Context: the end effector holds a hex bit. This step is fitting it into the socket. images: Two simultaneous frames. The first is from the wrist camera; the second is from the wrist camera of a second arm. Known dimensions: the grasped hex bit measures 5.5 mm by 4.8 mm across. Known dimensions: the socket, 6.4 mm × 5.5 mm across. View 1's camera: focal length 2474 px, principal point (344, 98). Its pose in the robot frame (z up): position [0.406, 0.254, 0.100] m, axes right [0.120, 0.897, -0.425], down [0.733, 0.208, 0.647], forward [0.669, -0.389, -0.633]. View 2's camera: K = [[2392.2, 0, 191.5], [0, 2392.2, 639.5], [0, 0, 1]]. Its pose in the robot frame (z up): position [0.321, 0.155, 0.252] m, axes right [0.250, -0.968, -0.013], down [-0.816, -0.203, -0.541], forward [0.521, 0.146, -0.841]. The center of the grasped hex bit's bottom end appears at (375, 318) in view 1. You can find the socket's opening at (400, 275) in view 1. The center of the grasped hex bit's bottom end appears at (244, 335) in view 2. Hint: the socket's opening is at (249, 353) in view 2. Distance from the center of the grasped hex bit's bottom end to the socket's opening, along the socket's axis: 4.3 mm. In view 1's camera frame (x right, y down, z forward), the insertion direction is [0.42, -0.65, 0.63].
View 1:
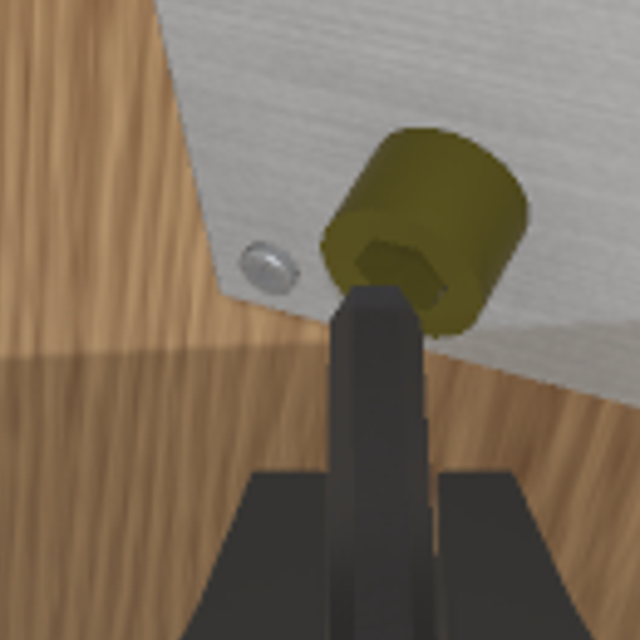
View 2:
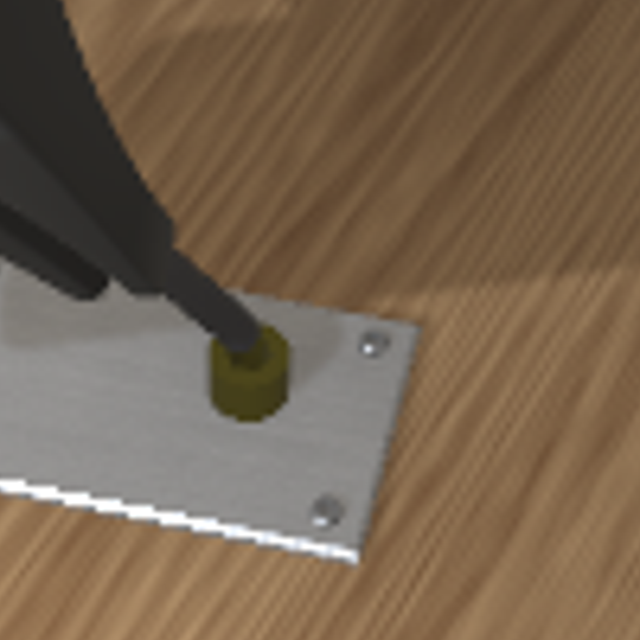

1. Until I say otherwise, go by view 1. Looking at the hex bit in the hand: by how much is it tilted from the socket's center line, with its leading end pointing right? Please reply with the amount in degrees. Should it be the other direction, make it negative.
-16
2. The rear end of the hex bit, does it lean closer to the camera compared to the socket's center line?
yes
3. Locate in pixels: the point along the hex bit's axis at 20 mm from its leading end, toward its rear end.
(379, 513)
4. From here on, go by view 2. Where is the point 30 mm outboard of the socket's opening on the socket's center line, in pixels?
(250, 191)
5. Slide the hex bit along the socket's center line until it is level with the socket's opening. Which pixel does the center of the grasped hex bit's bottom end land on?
(244, 357)
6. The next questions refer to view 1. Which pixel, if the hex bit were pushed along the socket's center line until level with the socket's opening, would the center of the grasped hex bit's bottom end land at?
(405, 268)
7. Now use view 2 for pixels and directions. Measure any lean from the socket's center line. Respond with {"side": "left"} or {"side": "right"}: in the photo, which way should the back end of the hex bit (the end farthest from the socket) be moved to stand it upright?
{"side": "right"}
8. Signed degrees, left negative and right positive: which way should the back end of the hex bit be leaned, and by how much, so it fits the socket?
+30°
